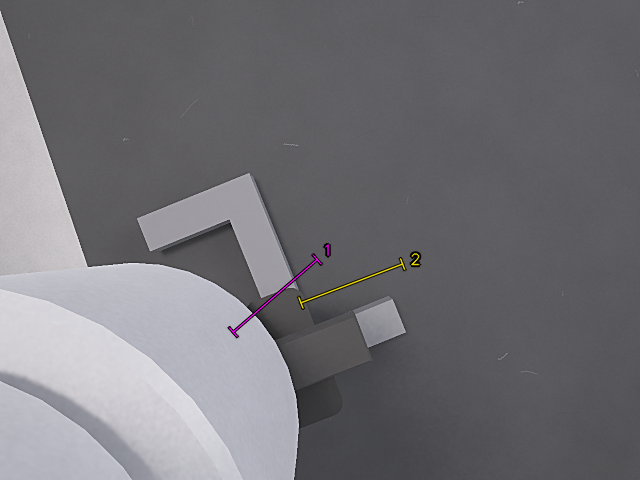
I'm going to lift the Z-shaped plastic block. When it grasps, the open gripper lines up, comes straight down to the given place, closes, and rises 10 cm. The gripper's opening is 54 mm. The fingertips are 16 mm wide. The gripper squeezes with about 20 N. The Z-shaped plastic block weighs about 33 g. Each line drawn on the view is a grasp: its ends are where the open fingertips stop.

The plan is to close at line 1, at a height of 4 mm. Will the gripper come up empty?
No
